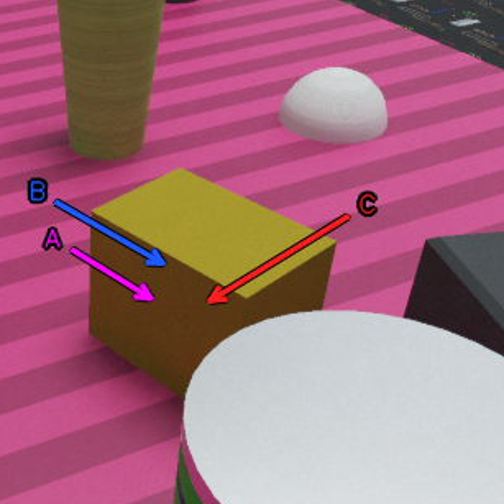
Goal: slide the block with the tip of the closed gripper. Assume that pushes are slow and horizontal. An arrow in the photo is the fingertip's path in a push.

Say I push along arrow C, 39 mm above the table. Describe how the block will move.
It slides, and turns clockwise by about 60° (seen from above).
